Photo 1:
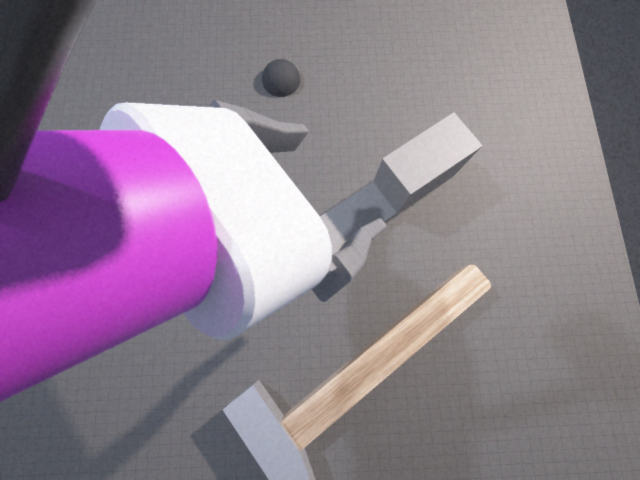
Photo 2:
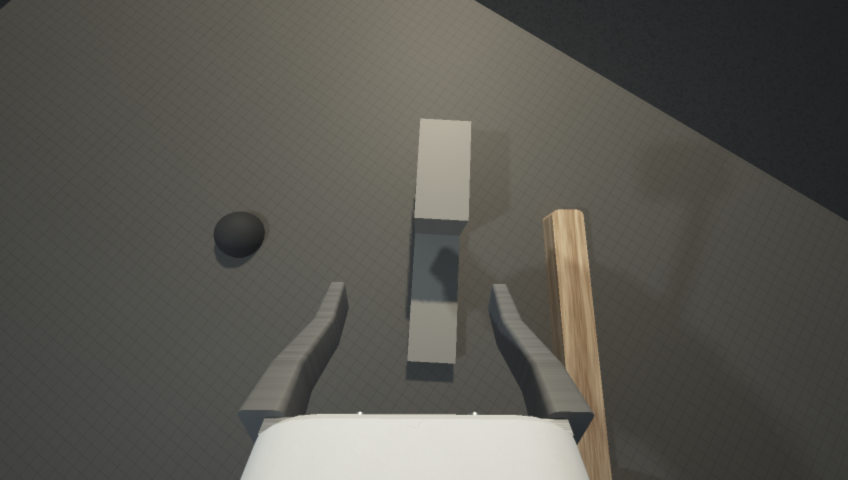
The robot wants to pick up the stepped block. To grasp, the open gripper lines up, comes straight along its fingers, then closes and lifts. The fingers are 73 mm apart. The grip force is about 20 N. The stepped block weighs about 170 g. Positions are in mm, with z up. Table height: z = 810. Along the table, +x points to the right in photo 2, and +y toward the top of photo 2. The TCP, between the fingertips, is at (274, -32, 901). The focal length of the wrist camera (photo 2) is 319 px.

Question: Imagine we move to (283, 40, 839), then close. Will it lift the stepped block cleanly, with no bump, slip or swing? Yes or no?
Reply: Yes
